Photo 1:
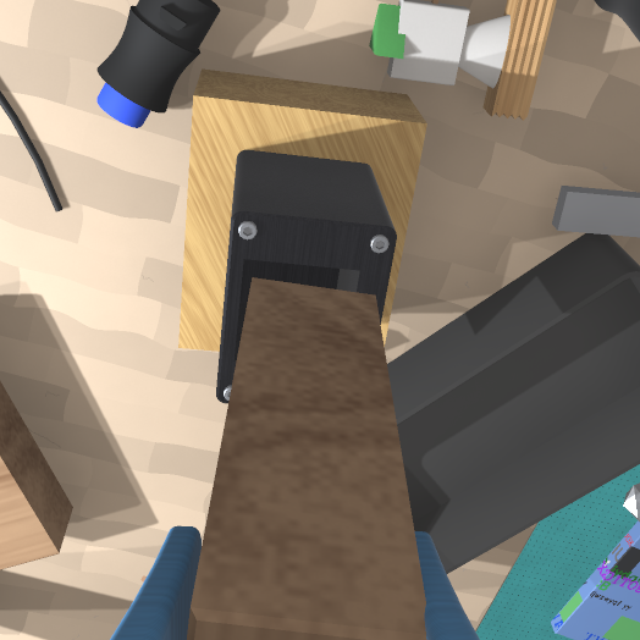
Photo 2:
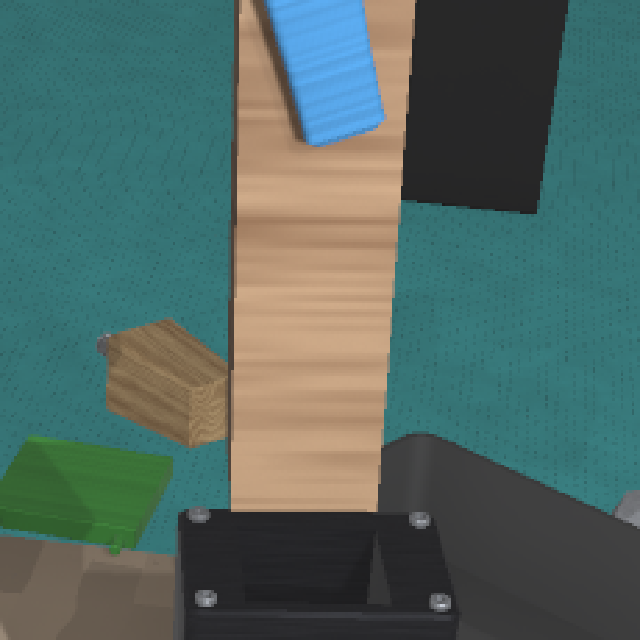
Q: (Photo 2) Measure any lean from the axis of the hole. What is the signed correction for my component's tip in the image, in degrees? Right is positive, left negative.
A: -1.9°
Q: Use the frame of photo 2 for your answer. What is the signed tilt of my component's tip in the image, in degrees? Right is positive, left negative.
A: 1.9°
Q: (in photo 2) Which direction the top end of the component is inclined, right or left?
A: It is inclined to the left.
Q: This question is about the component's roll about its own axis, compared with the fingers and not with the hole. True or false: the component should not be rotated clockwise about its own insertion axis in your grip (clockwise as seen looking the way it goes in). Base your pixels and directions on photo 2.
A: True
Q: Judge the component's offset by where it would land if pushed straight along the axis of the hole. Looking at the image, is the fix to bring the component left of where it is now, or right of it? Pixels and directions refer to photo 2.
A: The fix is to bring it right.
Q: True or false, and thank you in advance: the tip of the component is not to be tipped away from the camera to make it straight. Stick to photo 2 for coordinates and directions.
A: True
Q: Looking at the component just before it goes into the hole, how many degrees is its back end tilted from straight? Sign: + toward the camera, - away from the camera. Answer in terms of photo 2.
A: +3.8°
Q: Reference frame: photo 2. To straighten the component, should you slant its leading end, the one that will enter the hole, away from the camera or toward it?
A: toward
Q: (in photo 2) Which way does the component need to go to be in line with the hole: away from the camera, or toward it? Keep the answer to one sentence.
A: It needs to go toward the camera.
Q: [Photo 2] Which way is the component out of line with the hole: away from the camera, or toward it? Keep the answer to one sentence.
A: It is out of line away from the camera.
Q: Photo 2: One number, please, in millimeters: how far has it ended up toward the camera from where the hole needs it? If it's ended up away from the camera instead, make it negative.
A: -0.8 mm
